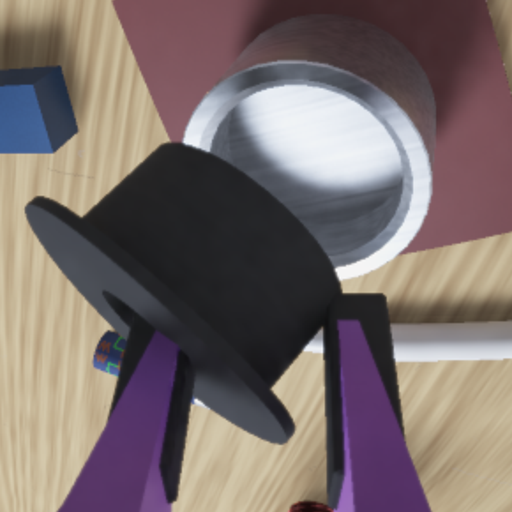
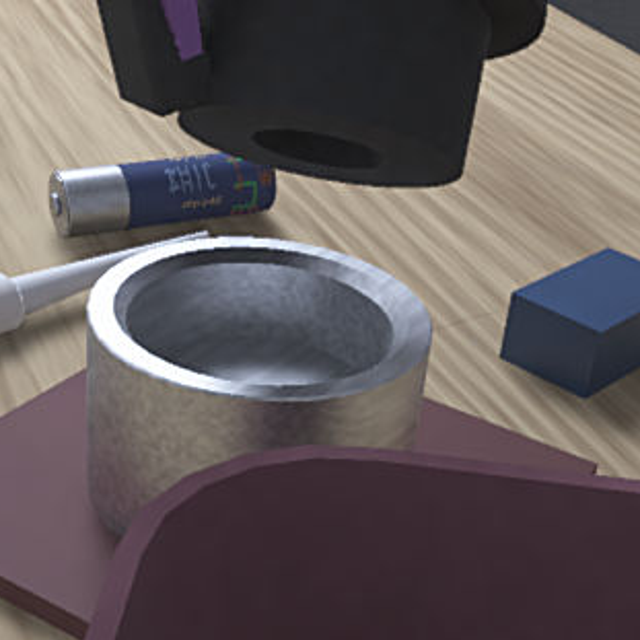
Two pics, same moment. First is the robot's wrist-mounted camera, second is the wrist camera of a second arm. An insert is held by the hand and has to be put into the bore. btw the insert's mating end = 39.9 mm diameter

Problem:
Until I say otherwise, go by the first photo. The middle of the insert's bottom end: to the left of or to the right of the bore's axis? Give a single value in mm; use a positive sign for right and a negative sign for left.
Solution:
-6
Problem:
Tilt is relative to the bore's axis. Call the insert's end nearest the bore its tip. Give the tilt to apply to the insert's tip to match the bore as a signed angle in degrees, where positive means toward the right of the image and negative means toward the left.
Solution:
-15°
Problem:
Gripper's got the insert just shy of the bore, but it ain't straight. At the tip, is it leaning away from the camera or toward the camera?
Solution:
Toward
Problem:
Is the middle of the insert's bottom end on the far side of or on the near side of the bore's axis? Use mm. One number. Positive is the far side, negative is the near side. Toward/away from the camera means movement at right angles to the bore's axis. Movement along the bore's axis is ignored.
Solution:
-3
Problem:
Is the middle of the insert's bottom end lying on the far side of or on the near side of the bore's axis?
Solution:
near side
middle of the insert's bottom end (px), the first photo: (242, 233)
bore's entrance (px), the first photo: (301, 182)
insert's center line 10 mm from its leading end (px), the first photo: (202, 275)
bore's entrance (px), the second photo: (261, 309)
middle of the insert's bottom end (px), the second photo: (319, 149)
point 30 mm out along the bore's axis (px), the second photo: (276, 112)
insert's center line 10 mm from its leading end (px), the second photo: (333, 77)
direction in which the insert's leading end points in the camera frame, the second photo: [-0.19, 0.98, 0.03]
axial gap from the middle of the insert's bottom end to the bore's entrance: 26 mm
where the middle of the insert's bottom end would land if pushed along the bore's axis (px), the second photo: (302, 315)
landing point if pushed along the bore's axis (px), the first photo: (279, 160)
